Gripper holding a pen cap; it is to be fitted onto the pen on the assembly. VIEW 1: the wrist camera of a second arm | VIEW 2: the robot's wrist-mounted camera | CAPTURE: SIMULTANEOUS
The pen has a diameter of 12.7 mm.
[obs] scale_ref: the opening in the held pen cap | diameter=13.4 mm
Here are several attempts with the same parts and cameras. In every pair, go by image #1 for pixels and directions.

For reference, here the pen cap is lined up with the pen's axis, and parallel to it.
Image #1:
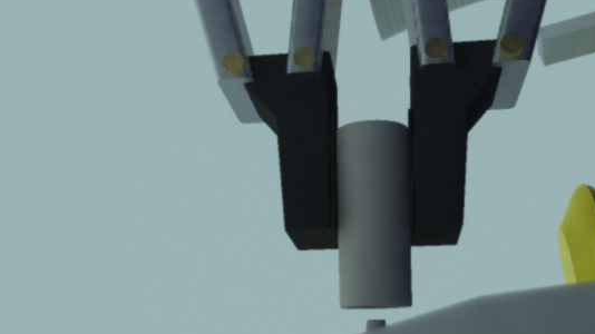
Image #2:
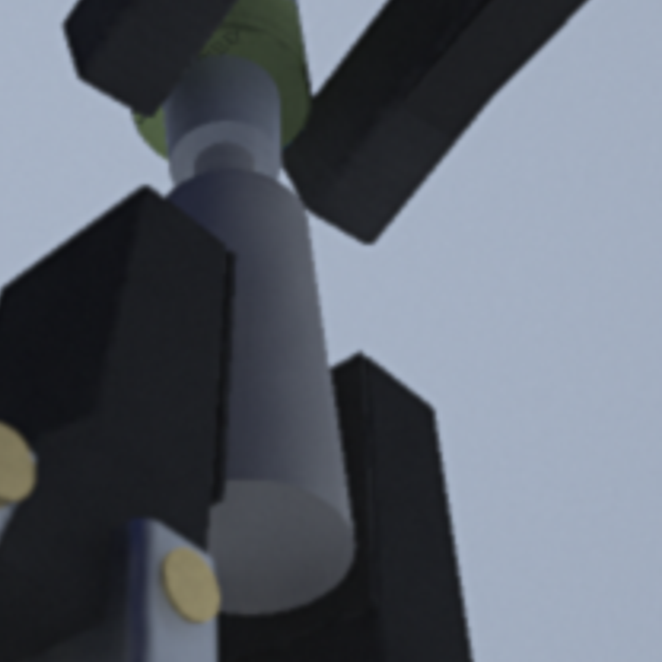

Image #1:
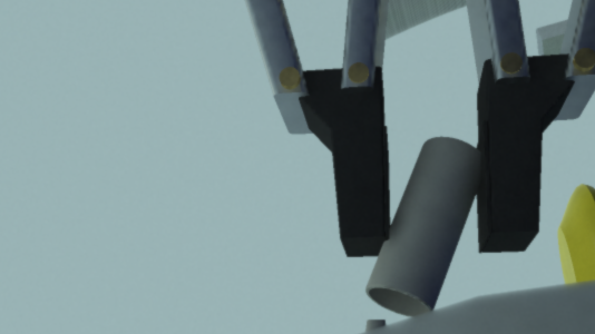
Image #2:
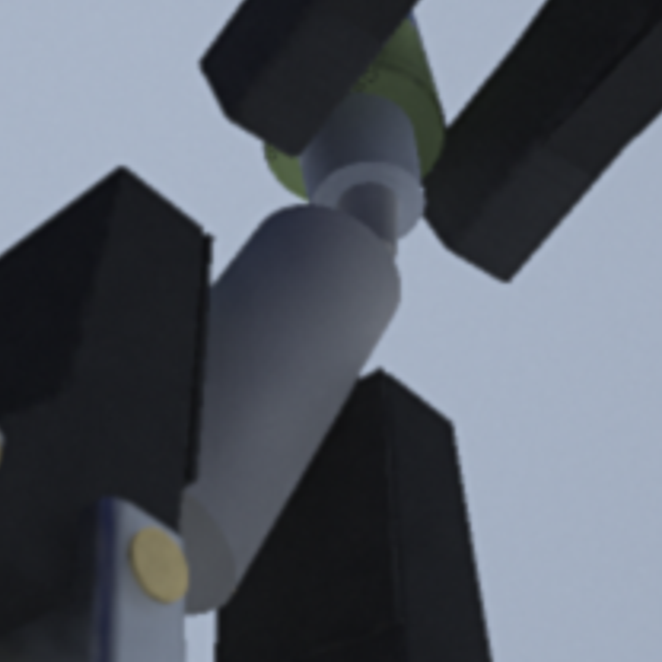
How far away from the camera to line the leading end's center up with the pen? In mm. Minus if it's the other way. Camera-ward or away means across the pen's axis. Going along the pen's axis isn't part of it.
-3.0
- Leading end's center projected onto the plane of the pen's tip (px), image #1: (398, 319)
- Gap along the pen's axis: 3.7 mm

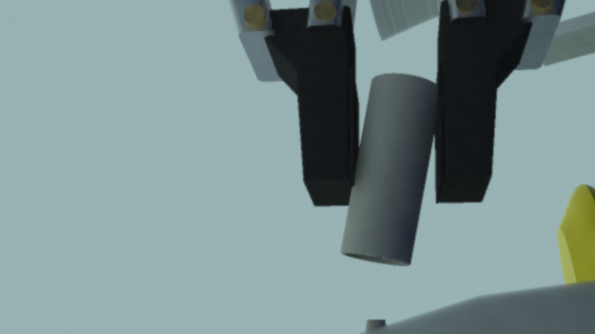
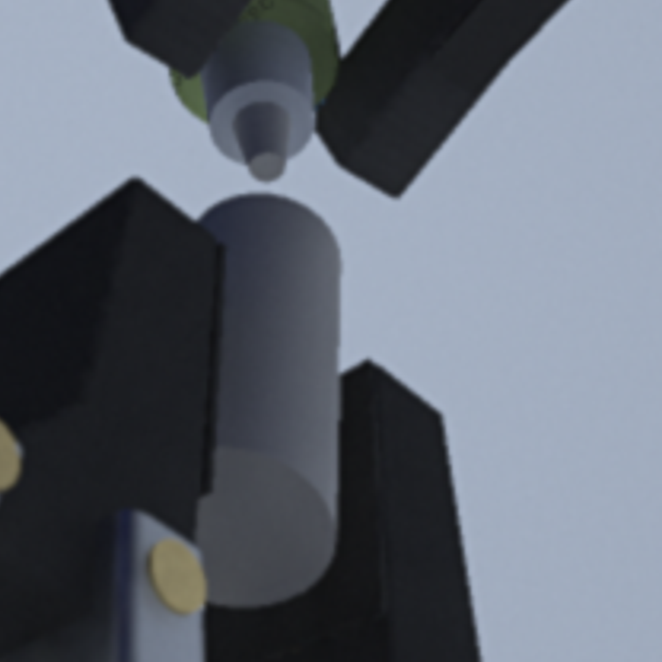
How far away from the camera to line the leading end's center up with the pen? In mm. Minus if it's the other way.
-2.0
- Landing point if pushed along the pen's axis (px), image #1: (376, 319)
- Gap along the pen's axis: 13.0 mm

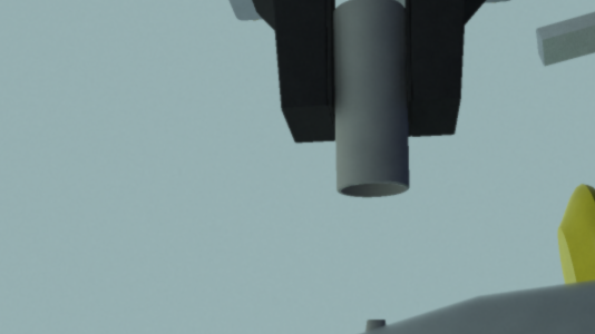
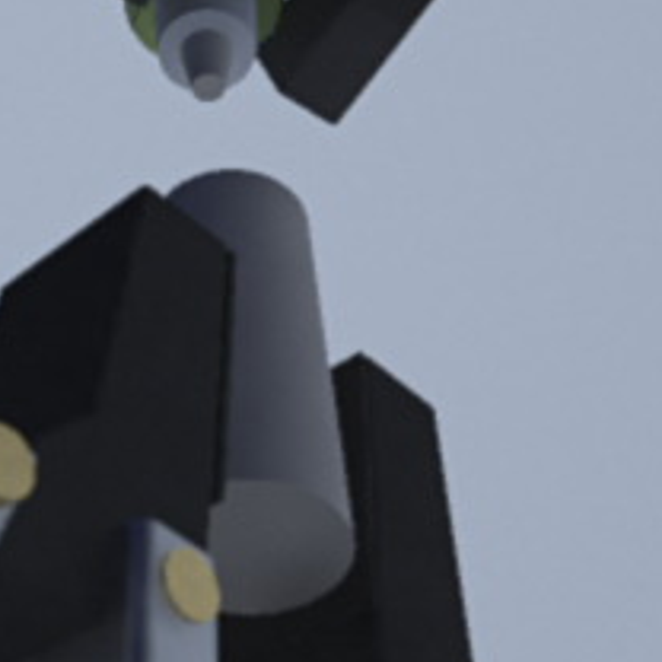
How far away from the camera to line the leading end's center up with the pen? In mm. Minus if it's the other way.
+1.7
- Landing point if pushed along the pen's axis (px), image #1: (375, 319)
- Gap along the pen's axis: 27.2 mm
